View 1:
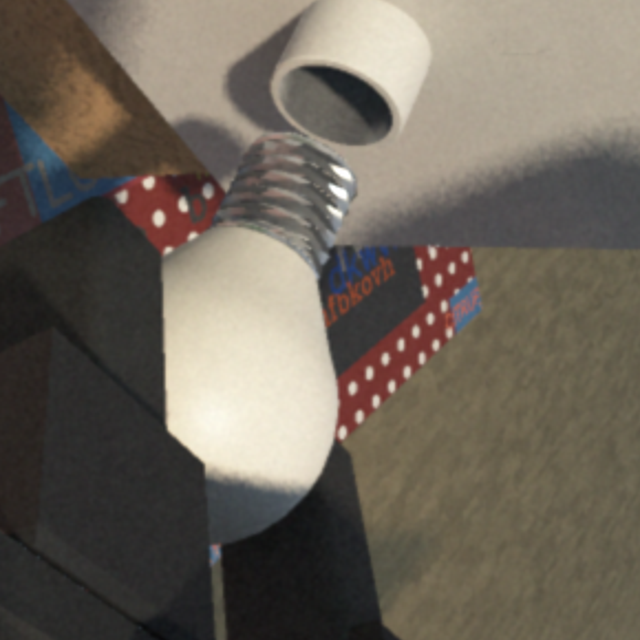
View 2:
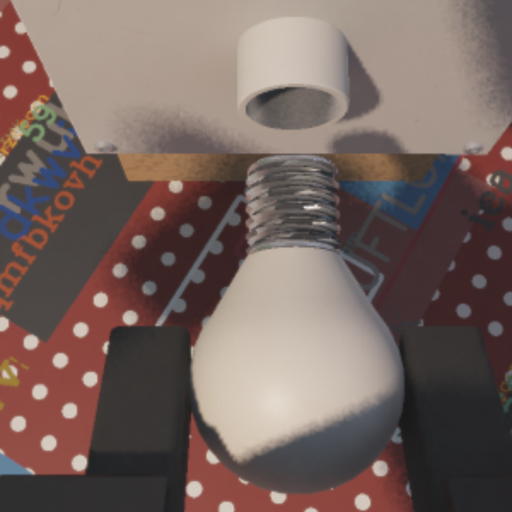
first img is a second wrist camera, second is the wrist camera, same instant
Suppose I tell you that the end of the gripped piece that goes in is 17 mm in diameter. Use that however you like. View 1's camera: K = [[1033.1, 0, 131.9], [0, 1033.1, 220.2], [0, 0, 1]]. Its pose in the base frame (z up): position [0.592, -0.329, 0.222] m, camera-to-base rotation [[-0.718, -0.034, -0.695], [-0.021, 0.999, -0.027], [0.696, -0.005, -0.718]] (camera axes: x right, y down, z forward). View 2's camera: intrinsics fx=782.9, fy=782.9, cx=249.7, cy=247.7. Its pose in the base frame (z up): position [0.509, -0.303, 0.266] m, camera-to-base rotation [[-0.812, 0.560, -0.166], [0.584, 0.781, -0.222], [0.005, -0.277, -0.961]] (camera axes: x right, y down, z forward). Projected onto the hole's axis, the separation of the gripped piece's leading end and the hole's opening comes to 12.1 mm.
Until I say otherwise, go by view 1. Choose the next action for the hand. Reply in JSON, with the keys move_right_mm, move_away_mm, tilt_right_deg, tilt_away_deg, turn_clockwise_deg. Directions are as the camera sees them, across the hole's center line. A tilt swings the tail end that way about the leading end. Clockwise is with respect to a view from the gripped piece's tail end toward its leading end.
{"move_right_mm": 0.3, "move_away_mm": 0.3, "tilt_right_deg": 0, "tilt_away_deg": 0, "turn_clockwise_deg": 0}
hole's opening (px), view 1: (334, 106)
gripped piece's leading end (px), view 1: (303, 167)
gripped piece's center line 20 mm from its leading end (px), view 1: (249, 281)
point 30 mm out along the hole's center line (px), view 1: (256, 270)
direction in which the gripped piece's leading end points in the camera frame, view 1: [0.44, -0.79, 0.43]
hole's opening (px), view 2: (293, 109)
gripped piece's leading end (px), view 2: (292, 170)
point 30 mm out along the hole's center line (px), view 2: (295, 265)
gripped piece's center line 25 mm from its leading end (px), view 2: (294, 305)
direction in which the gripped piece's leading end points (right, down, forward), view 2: [0.00, -0.96, 0.28]
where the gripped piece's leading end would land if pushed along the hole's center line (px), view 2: (291, 109)
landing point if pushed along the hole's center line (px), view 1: (333, 105)
